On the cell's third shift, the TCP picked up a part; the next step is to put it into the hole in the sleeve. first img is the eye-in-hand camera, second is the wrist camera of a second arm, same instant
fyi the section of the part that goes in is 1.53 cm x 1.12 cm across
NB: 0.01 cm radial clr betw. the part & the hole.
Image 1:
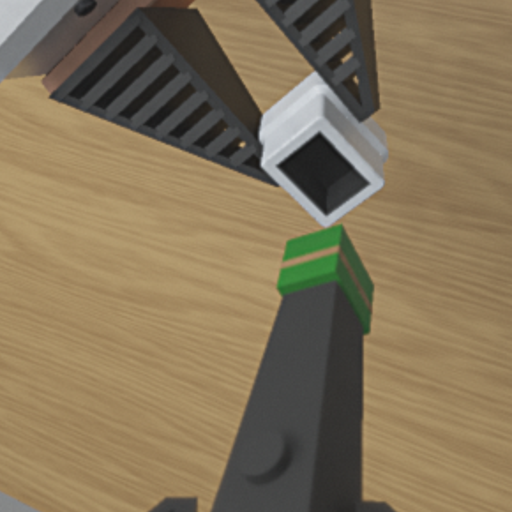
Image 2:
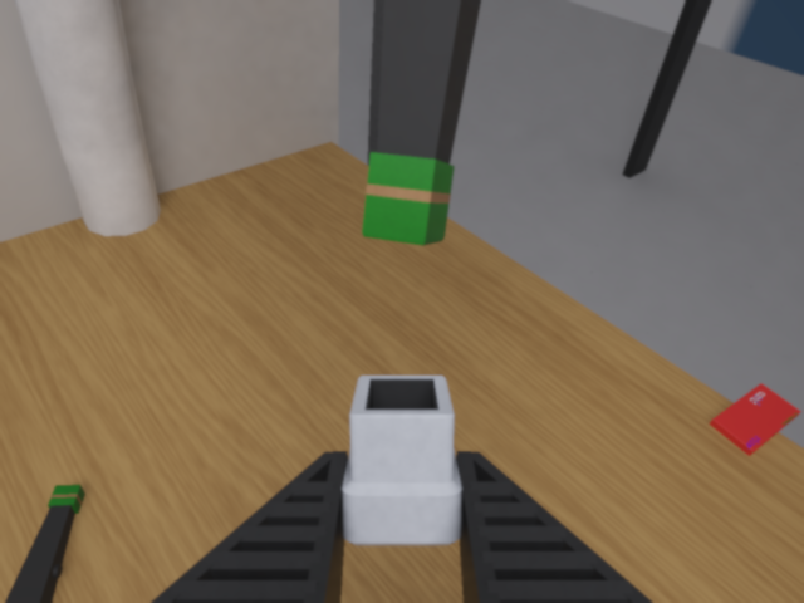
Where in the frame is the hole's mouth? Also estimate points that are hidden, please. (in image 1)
x=323, y=175
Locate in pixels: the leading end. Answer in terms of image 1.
x=331, y=260
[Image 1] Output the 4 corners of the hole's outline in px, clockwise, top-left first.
x=279, y=166, x=319, y=134, x=367, y=183, x=326, y=213
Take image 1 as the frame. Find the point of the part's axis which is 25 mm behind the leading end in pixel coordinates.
x=316, y=355
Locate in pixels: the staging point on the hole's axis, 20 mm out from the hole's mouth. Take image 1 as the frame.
x=322, y=224
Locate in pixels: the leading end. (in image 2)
x=405, y=239
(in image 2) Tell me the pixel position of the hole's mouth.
x=401, y=393
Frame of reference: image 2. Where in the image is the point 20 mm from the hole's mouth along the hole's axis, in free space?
x=401, y=286
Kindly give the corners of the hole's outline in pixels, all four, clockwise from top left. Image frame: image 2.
x=373, y=379, x=430, y=379, x=435, y=408, x=368, y=408
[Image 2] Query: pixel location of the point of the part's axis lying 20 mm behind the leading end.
x=419, y=125
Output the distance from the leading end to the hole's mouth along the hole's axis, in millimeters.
28.0
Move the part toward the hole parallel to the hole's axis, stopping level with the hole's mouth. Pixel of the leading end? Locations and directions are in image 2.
x=404, y=386
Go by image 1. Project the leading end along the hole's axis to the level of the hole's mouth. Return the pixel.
x=331, y=187
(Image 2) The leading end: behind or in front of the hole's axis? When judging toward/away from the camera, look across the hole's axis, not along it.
Behind
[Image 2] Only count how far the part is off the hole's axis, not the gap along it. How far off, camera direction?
3.5 mm too far from the camera.
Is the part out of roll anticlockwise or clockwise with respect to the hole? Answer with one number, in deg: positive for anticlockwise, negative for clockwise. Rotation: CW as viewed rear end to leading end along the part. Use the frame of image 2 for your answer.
-17
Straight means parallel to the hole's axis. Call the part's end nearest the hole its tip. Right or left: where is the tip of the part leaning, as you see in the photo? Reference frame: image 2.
left
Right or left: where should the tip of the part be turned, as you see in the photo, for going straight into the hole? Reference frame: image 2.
right
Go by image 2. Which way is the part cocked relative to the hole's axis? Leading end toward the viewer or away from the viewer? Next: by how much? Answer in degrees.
0°
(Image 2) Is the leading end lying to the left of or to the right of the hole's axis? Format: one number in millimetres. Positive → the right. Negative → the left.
0.6
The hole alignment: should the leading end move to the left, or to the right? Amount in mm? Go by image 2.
0.6 mm left
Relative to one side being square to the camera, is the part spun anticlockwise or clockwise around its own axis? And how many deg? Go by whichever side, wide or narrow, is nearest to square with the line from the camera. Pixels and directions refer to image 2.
16° clockwise
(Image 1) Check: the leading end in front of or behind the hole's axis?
Behind
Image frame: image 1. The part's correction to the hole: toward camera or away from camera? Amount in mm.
Toward camera, 3.0 mm.
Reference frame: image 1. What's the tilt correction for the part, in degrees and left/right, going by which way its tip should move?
5° left
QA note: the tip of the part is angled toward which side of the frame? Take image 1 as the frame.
Right
